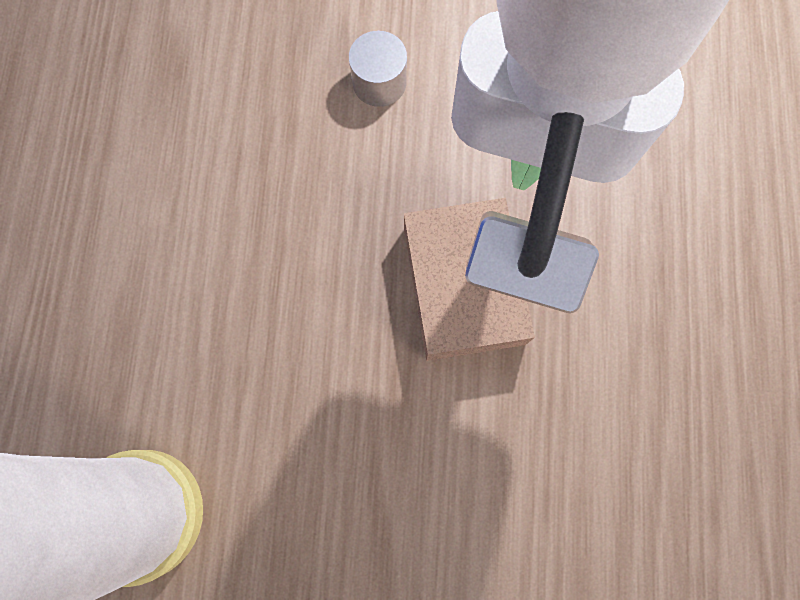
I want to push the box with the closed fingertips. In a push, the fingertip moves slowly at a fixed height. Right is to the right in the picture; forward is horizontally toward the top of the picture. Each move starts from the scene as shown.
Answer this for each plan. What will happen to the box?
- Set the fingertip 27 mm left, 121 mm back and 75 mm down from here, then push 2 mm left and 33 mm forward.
It slides along with almost no turn.
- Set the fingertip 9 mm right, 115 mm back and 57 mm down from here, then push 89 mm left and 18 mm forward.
It slides, and turns clockwise by about 10° (seen from above).
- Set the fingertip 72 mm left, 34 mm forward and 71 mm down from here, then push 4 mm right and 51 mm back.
It slides, and turns counterclockwise by about 10° (seen from above).
